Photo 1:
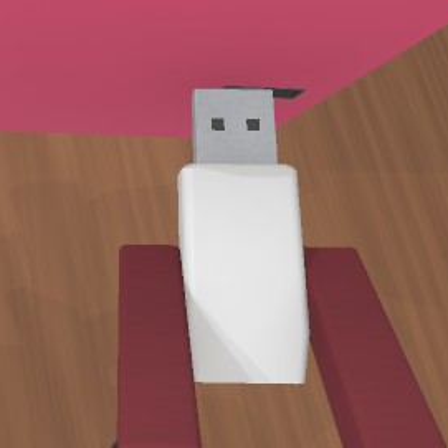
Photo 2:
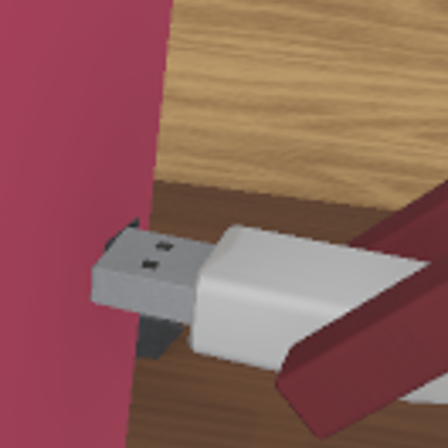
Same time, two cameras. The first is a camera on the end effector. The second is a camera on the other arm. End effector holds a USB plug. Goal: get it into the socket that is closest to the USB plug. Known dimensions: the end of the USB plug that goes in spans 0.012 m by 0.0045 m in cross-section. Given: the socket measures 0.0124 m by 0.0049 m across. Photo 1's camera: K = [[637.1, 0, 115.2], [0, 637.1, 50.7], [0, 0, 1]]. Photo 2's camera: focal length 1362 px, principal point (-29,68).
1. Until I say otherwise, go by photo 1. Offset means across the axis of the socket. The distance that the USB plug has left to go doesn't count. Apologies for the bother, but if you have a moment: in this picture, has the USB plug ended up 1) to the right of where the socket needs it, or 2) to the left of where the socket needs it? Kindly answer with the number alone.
2
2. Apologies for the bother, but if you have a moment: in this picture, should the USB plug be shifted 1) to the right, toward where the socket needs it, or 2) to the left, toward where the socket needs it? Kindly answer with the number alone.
1
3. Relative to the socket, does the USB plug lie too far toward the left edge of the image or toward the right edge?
It lies too far toward the left edge.
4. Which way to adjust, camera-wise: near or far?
Far.
